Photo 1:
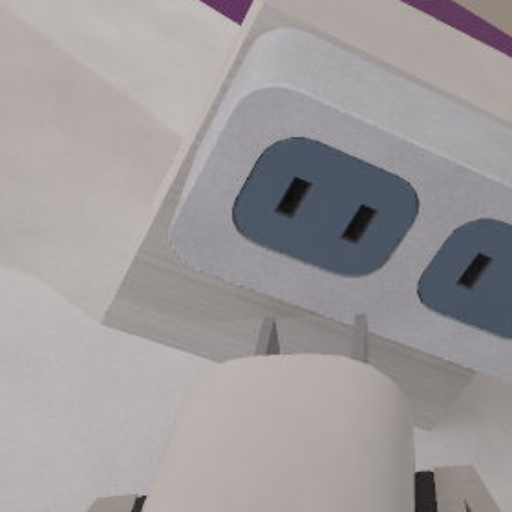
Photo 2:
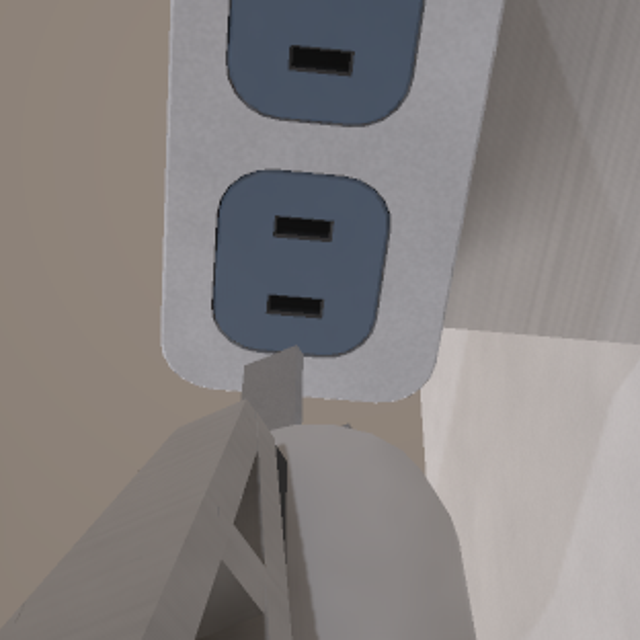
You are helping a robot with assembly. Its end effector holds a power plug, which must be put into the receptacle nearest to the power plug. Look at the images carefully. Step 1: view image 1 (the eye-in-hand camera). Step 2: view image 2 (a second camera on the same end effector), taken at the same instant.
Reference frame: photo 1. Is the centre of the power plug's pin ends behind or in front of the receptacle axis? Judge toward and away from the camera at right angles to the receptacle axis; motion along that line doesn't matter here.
Behind

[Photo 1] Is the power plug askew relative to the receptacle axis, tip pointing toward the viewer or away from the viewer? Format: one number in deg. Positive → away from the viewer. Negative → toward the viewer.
1

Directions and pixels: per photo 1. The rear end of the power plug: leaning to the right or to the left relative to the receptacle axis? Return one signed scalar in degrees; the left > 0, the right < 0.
5

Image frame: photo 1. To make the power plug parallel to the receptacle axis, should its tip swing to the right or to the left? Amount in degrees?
5° left

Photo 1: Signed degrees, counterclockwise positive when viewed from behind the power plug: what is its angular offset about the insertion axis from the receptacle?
+32
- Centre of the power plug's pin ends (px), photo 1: (317, 331)
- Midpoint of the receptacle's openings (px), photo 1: (326, 211)
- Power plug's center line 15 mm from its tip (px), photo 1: (302, 421)
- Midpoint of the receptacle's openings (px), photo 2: (299, 268)
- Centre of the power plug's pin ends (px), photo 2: (301, 397)
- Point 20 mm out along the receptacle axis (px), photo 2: (294, 357)
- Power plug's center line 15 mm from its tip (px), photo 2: (298, 514)
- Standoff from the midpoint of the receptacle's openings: 27 mm
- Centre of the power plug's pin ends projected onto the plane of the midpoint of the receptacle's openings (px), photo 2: (306, 269)
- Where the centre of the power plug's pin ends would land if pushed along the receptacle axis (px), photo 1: (323, 215)
